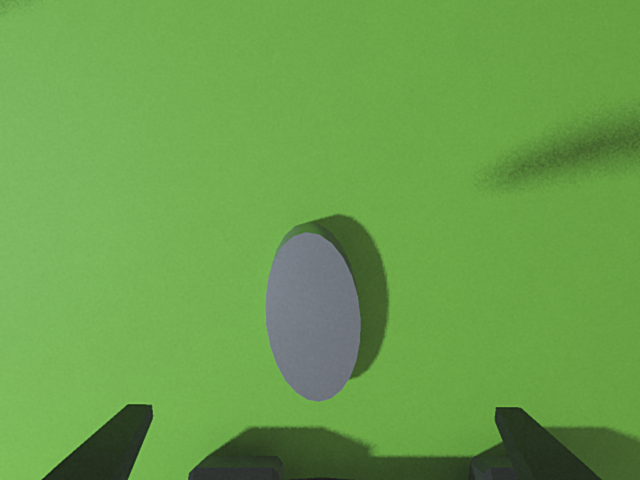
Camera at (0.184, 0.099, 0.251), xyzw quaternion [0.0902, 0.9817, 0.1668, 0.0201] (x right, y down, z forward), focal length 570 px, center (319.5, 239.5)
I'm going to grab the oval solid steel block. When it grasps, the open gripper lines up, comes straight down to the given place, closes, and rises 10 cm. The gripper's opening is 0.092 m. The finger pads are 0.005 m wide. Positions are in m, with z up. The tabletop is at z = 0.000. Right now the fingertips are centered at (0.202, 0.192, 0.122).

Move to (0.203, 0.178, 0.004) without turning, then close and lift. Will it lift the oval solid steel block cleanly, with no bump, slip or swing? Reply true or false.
false
